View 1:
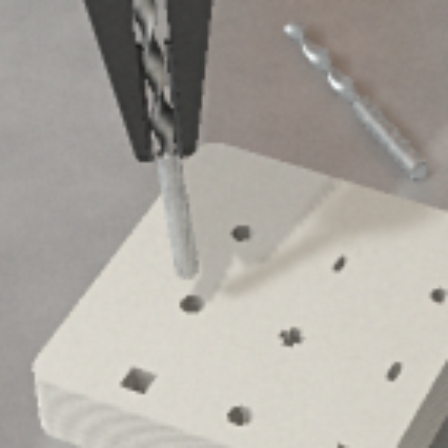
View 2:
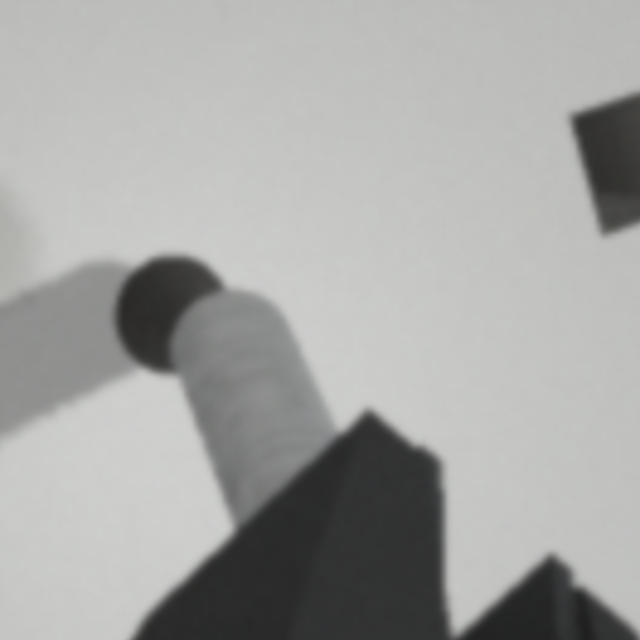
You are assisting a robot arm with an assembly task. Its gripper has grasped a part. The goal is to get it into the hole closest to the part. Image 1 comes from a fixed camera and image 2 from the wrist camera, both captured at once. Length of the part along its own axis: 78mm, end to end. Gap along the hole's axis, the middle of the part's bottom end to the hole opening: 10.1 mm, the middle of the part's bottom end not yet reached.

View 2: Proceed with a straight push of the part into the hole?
Not yet. Swing the part's back end 18° up in the image and 6° farther from the camera, pivoting on its leading end. Shift the part 1 mm up in the image. Then slide it straight in.
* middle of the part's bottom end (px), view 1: (187, 274)
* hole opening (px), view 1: (192, 304)
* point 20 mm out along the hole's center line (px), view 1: (187, 248)
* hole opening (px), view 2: (173, 314)
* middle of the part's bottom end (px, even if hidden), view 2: (230, 342)
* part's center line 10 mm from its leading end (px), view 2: (260, 413)
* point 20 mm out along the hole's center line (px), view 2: (295, 335)
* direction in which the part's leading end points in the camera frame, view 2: [-0.19, -0.33, 0.92]
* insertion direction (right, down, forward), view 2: [-0.36, -0.04, 0.93]
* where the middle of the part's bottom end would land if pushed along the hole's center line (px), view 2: (172, 332)
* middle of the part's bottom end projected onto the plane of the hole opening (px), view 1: (190, 302)
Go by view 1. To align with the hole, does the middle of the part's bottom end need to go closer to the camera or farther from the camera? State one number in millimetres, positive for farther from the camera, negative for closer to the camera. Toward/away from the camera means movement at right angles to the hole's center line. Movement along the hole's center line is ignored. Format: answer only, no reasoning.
-1
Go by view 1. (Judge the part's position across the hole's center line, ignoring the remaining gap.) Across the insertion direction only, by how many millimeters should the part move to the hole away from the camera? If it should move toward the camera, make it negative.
-1 mm
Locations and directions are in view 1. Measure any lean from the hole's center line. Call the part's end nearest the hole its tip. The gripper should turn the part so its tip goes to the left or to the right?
So the tip goes to the left.
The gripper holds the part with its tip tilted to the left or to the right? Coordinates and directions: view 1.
The tip is tilted to the right.
